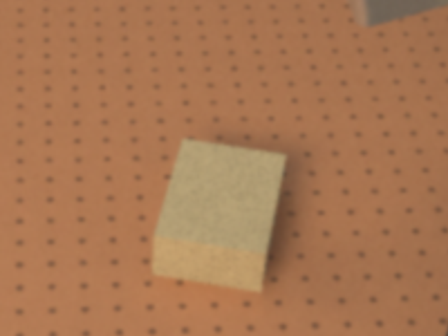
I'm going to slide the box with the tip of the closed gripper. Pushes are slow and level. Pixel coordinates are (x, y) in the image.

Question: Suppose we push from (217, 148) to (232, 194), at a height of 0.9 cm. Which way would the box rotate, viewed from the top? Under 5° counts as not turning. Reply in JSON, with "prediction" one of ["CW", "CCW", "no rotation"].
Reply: {"prediction": "CW"}
